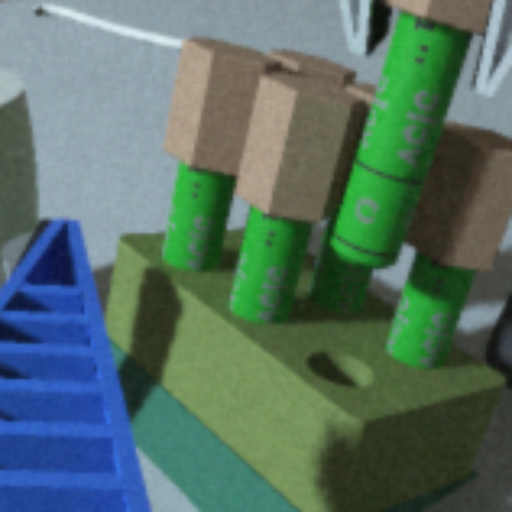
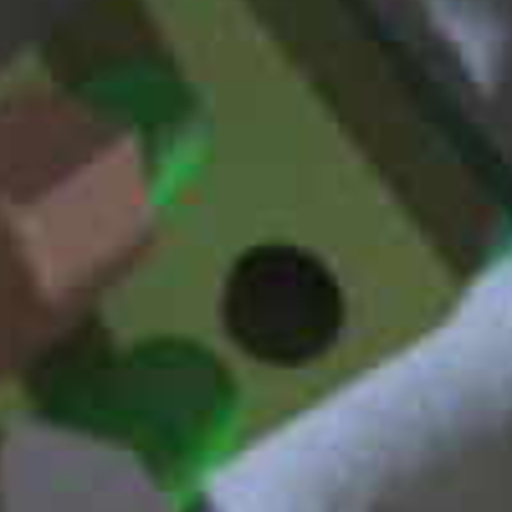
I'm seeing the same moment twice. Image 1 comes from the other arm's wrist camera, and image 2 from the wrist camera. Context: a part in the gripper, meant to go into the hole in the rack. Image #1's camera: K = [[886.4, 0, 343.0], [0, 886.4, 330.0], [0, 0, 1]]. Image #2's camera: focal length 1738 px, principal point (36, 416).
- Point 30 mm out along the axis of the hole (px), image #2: (208, 394)
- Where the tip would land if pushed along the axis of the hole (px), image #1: (332, 359)
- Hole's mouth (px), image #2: (279, 306)
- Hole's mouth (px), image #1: (340, 368)
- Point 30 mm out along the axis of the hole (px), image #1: (373, 257)
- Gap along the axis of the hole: 0.0278 m
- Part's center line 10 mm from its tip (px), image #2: (151, 428)
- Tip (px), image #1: (362, 257)
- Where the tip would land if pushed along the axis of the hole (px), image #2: (246, 314)
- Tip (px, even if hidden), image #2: (178, 395)
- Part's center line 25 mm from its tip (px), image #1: (394, 157)
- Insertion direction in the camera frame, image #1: [-0.26, 0.88, 0.40]

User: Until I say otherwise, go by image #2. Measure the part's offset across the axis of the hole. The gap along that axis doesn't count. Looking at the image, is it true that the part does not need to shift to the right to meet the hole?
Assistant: No
